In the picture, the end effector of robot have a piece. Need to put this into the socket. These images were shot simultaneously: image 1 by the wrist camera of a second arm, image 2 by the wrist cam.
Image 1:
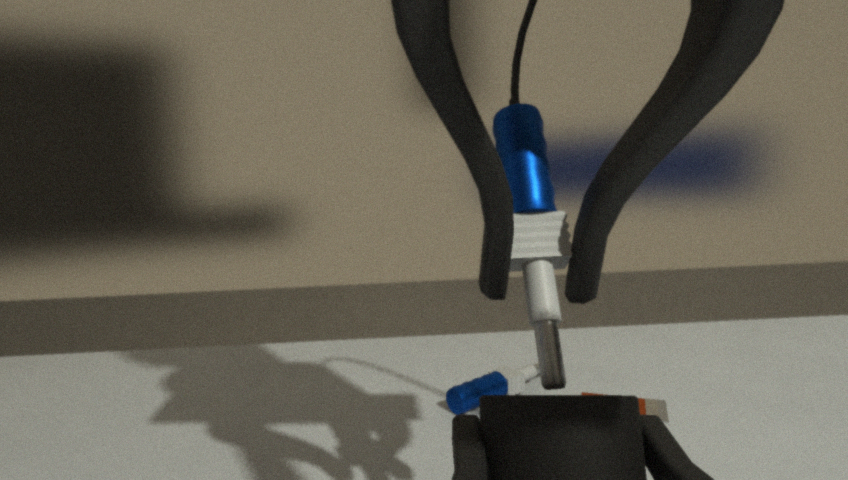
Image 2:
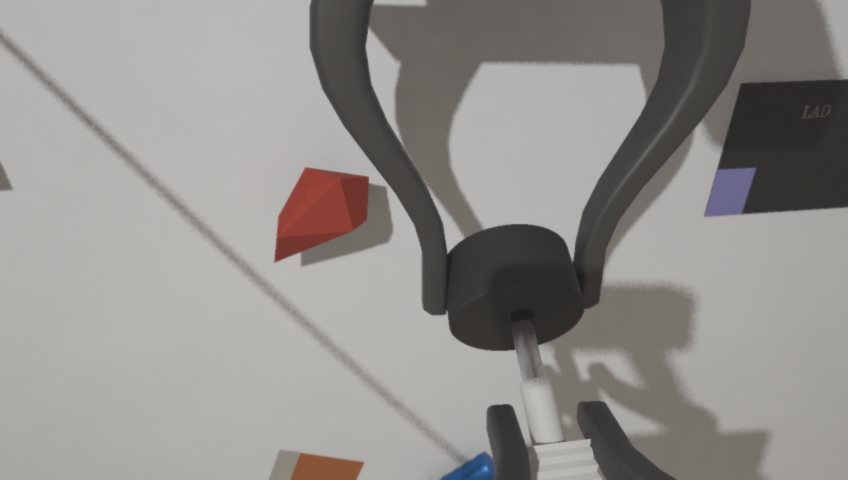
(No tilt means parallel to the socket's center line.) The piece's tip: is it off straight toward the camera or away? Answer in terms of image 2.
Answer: Toward, by 7°.
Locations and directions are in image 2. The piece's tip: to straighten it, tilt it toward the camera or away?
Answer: Away, by 7°.
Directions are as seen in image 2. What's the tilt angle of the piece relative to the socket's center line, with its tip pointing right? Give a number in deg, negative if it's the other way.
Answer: -1
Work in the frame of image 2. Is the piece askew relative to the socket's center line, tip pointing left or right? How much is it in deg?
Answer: left, 1°
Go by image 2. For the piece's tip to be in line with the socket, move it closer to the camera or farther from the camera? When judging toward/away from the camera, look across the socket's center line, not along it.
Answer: closer
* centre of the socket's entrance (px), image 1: [555, 395]
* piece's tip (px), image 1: [554, 388]
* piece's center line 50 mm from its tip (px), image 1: [527, 197]
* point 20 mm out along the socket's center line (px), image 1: [549, 309]
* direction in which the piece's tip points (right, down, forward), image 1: [0.05, 0.92, -0.38]
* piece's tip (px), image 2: [521, 323]
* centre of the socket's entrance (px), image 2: [522, 315]
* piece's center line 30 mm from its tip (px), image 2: [548, 443]
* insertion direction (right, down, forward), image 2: [-0.07, -0.79, 0.61]
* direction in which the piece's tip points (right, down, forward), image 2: [-0.12, -0.85, 0.51]
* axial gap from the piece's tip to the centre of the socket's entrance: 1.6 mm
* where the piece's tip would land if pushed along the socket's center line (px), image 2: [520, 318]
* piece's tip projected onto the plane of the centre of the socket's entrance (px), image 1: [555, 395]
